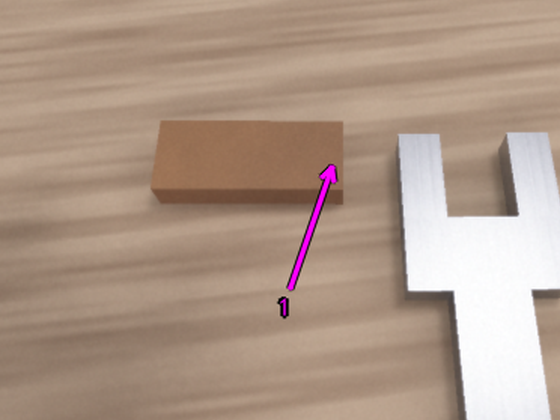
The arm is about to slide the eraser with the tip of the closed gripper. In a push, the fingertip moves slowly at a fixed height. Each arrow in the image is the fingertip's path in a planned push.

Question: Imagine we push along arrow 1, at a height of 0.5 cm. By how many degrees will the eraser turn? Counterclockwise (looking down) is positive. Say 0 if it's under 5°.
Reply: 22
